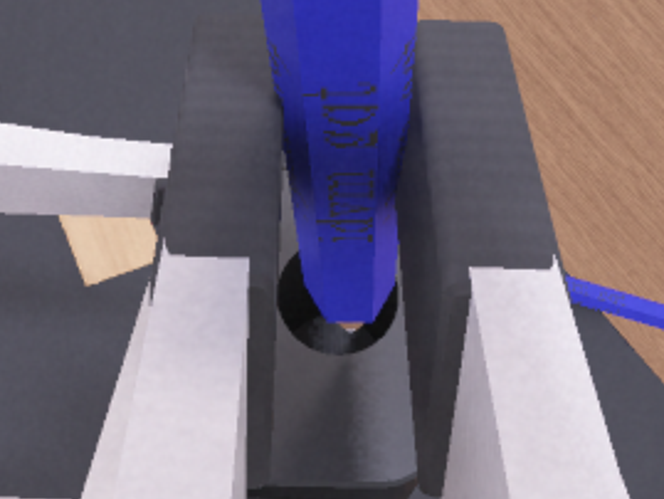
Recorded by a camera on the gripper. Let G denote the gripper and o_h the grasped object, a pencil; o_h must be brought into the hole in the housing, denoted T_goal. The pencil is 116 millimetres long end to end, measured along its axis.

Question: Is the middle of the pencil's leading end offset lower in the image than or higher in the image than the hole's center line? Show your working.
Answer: Leading end at (351, 328), hole at (337, 294)
Gap along the axis ≈ 5.3 mm
Pushed straight in, it lands at (349, 338)
Its miss has a component of 43.8 px toward the bottom of the picture
Scale that way ≈ 7.82 px/mm
Offset = 43.8 / 7.82 = 5.6 mm
Final answer: Lower
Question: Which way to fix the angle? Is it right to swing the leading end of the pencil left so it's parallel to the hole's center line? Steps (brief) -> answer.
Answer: Leading end at (351, 328)
50 mm back along its center line: (345, 185)
If it were straight, that would be at (370, 186)
The difference has a component of 24.9 px left
At about 11.94 px/mm, that's 24.9 / 11.94 = 2.1 mm
Its tail end leans asin(2.1 / 50) = 2° that way, so its leading end points right
Final answer: Yes
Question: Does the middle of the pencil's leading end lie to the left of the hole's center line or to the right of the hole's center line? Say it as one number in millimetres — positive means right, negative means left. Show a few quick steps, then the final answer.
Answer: Leading end at (351, 328), hole at (337, 294)
Gap along the axis ≈ 5.3 mm
Pushed straight in, it lands at (349, 338)
Its miss has a component of 10.4 px right
Scale that way ≈ 8.0 px/mm
Offset = 10.4 / 8.0 = 1.3 mm
Final answer: 1.3
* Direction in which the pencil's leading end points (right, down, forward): [0.10, 0.38, 0.92]
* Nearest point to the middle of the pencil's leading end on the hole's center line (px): (338, 283)
